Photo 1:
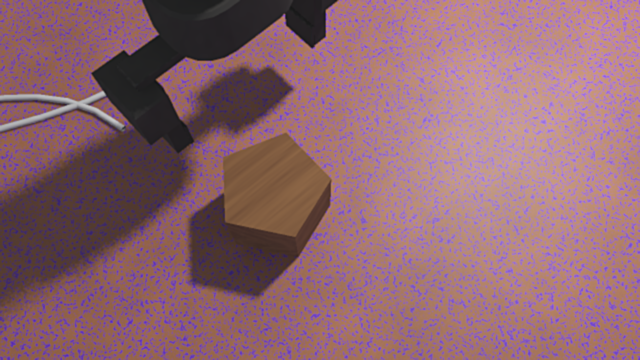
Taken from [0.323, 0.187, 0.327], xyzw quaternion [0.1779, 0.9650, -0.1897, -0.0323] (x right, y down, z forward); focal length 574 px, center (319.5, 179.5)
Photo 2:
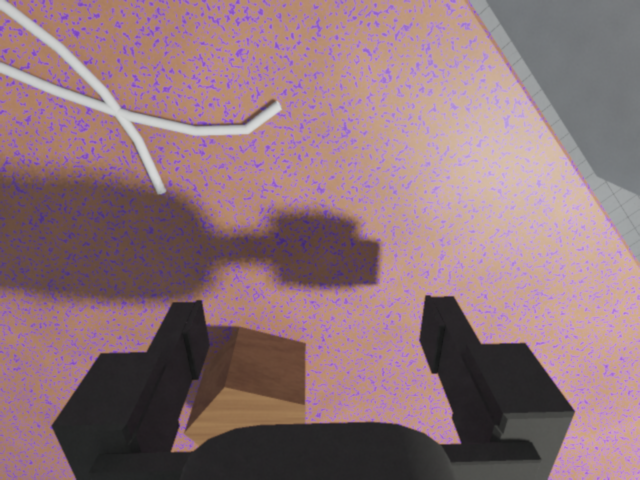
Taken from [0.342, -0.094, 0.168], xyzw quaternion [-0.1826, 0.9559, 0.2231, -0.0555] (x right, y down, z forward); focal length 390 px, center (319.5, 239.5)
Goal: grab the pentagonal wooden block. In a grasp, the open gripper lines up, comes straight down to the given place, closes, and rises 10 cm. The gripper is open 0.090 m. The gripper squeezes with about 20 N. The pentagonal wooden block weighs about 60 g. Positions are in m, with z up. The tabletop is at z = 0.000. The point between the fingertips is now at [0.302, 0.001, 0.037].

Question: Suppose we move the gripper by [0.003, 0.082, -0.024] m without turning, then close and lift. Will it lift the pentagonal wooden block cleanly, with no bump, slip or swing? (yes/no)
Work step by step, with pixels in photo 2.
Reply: Open fingertips: [174, 404] and [335, 400]
Their height above the table: 0.013 m
Way in: clear.
The fingers overlap it by 0.029 m from their tips.
Width at the pads: 0.055 m
Once gripped, the pads press on it about 20° from head-on.
Weight: about 60 g
Center of mass: [256, 397], 0.013 m horizontally from the middle of where it's gripped
The pads can hold that.
Answer: yes
